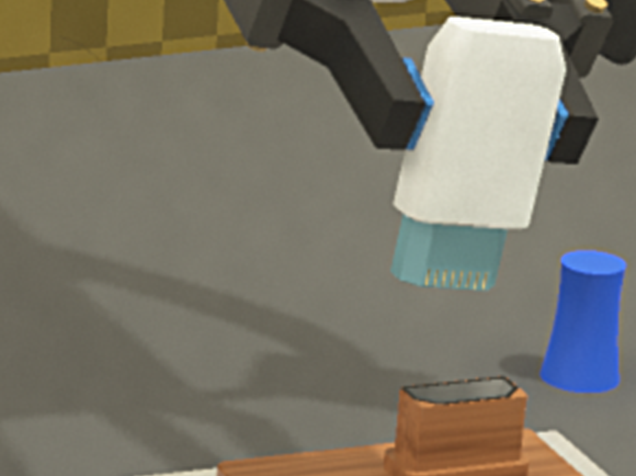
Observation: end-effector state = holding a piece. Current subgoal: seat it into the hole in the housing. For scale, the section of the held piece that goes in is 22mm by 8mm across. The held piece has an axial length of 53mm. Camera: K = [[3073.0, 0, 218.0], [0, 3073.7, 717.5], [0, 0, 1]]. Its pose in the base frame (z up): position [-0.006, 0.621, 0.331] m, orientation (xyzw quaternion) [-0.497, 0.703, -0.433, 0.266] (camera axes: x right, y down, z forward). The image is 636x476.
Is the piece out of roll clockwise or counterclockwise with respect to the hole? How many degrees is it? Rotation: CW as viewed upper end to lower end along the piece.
0.2 deg clockwise

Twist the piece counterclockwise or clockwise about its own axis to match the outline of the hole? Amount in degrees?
0.2 deg counterclockwise

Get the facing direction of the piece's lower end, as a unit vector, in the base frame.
[-0.01, 0.14, -0.99]

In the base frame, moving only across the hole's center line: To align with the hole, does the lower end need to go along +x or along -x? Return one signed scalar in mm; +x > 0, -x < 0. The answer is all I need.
8.8

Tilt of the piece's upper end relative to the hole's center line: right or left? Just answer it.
Right

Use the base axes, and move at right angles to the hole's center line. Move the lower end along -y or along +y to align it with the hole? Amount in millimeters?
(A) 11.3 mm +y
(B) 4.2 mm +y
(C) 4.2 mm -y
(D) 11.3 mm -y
D

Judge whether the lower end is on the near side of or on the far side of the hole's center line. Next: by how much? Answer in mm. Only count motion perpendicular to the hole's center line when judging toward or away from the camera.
13.0 mm to the near side

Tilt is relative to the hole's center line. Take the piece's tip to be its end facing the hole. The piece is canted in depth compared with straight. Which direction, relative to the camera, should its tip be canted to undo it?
Away from the camera

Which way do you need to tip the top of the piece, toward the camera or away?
toward

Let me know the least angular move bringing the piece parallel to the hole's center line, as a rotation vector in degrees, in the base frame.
[-8, -1, 0]

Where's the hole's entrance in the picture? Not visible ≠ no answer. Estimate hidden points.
x=463, y=391

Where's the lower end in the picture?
x=445, y=282

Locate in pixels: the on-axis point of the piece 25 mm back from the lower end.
x=472, y=165

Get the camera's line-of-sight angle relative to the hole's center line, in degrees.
67.5

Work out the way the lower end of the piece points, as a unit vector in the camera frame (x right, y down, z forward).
[-0.19, 0.89, 0.42]

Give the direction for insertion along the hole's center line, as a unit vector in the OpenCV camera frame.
[-0.06, 0.87, 0.48]

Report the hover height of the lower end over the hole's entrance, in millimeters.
29.0

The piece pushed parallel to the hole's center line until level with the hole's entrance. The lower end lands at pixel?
x=433, y=412

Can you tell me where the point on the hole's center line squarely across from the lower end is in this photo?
x=476, y=263

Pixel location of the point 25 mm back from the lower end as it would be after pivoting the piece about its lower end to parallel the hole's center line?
x=457, y=165
